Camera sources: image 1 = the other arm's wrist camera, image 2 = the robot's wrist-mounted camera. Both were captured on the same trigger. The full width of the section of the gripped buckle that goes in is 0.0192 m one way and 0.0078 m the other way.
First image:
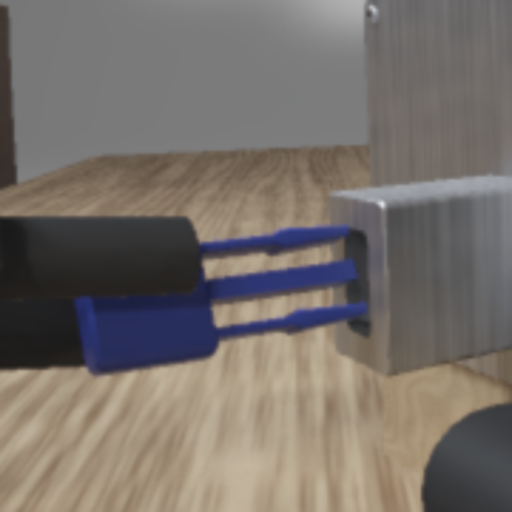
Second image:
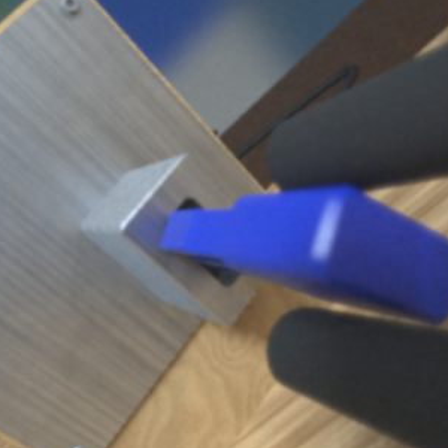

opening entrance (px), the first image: x=357, y=282
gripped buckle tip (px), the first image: x=348, y=273
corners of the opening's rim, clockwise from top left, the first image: x=343, y=226, x=367, y=232, x=371, y=340, x=347, y=329
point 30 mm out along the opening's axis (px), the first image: x=209, y=304
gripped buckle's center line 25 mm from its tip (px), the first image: x=227, y=290
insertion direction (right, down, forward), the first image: [0.88, -0.07, 0.47]
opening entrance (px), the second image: x=209, y=243
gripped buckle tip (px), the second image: x=202, y=243
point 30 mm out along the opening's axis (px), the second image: x=294, y=251
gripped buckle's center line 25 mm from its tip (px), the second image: x=268, y=249
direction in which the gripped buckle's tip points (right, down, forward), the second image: [-0.47, -0.06, 0.88]
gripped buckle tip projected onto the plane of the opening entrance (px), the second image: x=199, y=242
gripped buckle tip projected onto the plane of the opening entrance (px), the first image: x=353, y=272

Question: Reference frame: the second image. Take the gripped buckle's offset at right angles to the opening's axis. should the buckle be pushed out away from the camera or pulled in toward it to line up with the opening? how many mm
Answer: pushed out away from the camera, 2.2 mm

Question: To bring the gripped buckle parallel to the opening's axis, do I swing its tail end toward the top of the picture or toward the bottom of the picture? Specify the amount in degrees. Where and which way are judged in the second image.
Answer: 0.0 degrees

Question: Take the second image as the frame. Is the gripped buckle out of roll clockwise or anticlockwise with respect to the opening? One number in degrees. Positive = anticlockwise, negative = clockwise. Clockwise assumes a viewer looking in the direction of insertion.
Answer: 22.7

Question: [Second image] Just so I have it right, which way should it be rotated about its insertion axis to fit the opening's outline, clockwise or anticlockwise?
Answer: Clockwise

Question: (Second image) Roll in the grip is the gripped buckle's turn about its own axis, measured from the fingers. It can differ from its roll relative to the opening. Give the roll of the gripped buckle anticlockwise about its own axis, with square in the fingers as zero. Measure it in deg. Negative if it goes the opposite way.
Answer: -17.6
